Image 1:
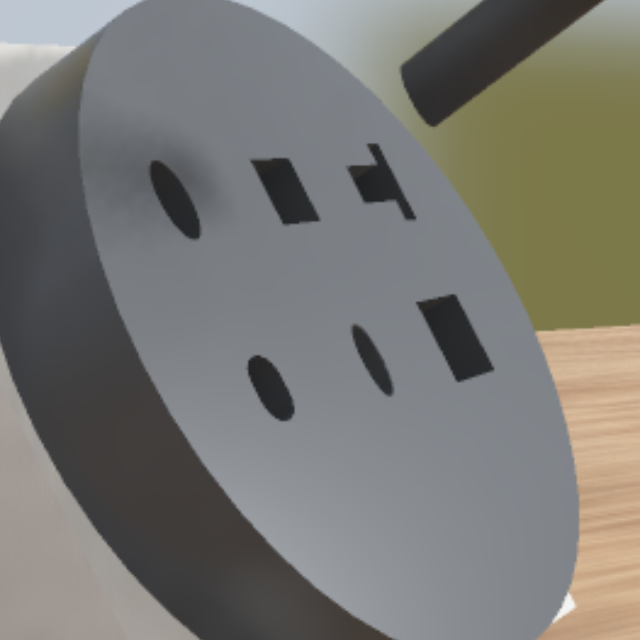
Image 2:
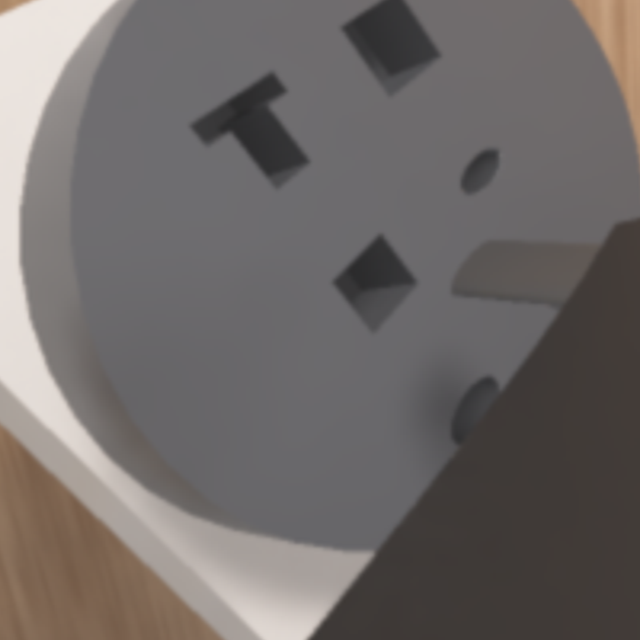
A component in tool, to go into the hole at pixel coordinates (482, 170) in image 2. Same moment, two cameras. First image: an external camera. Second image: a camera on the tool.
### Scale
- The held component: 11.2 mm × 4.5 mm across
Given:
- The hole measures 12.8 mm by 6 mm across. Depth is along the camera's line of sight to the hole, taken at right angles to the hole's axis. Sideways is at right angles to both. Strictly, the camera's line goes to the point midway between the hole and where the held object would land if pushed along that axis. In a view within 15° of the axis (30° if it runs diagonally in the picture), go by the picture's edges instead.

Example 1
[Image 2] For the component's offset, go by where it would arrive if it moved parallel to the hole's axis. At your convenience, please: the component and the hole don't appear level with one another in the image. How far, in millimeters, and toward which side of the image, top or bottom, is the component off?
Toward the bottom, 15.3 mm
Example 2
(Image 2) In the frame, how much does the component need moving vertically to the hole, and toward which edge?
15.3 mm, toward the top edge
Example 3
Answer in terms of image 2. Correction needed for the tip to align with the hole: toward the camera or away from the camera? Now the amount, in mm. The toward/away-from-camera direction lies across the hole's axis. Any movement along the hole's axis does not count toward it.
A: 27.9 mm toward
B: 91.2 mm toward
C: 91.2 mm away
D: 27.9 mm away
D
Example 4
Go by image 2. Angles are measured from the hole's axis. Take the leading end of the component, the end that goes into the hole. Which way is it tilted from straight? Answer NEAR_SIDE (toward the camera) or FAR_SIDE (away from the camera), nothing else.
NEAR_SIDE
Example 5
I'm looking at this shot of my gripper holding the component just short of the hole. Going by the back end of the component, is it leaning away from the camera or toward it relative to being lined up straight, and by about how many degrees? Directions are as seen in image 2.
Away from the camera, 5°
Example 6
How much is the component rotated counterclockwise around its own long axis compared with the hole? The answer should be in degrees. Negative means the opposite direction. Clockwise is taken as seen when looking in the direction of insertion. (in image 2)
-3
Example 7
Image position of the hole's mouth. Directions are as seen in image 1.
[372, 360]
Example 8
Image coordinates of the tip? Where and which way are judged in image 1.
[416, 97]
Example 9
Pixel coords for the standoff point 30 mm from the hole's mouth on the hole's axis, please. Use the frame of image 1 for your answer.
[522, 271]
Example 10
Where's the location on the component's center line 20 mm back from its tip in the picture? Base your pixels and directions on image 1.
[506, 27]
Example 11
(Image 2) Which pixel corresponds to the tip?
[473, 266]
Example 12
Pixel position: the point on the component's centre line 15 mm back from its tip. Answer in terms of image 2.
[552, 272]
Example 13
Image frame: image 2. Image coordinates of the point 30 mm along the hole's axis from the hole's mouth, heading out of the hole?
[593, 142]
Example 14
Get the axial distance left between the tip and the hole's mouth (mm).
27.1 mm
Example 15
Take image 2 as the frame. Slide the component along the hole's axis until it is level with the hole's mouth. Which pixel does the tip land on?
[367, 282]
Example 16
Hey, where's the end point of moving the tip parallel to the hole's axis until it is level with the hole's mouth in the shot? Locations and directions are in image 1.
[286, 183]
